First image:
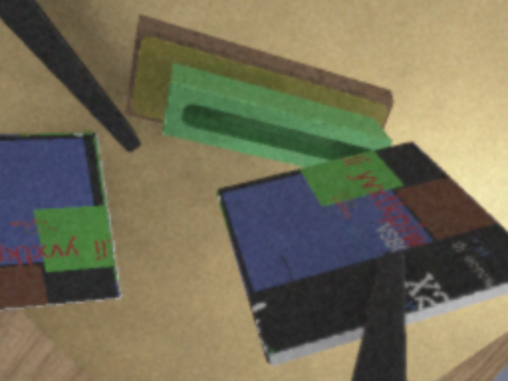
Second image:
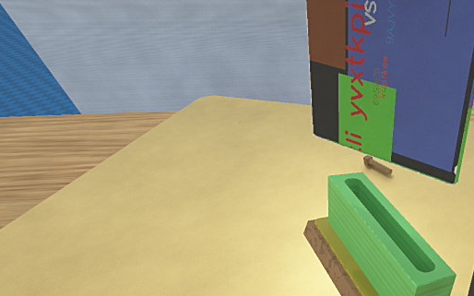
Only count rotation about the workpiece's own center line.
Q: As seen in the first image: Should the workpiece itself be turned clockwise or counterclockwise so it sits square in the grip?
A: clockwise
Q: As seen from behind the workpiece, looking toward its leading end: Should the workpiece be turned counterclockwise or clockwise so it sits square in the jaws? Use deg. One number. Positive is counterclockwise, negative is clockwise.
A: -7
